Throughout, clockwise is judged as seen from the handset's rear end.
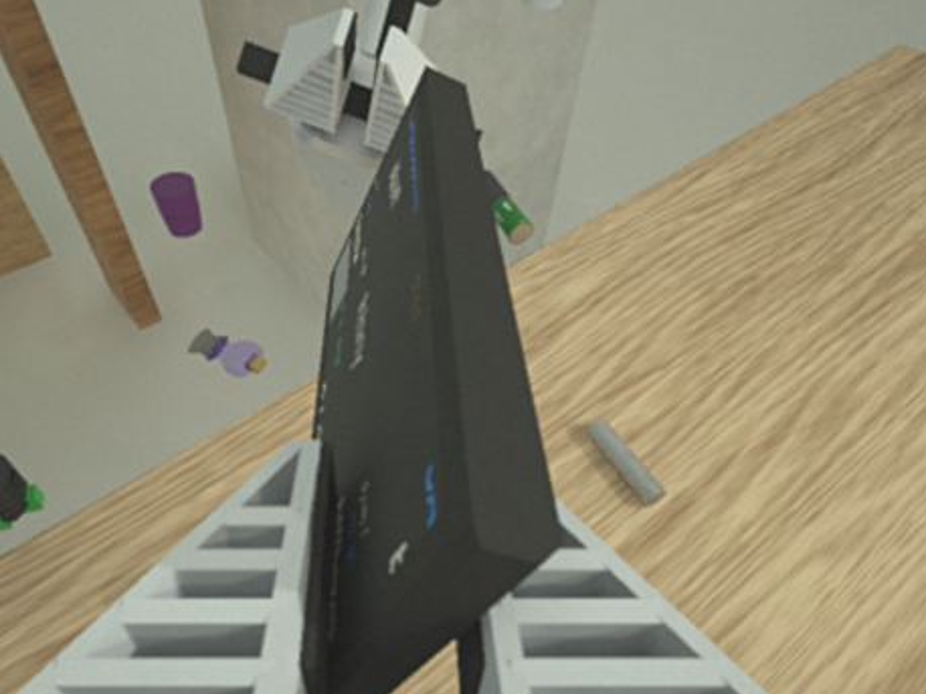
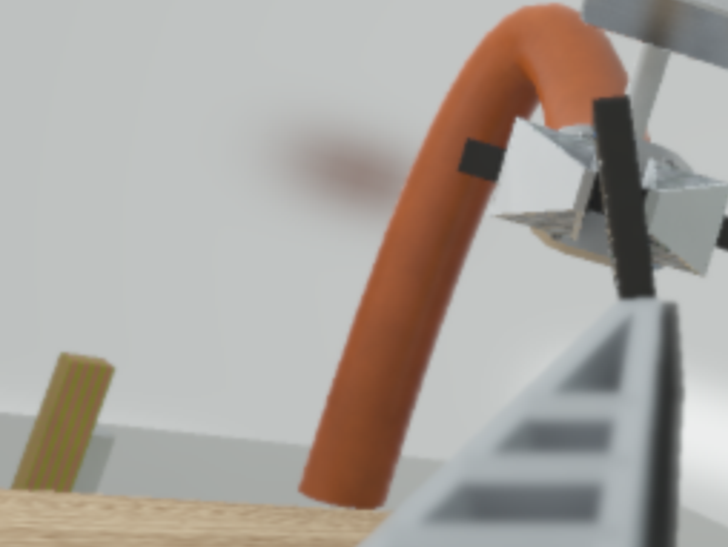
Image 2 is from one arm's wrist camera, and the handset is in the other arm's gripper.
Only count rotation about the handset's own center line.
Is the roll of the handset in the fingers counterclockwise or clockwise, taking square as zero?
Clockwise

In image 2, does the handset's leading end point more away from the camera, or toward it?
Toward

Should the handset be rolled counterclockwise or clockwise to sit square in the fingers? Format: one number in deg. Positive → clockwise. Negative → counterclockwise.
-24
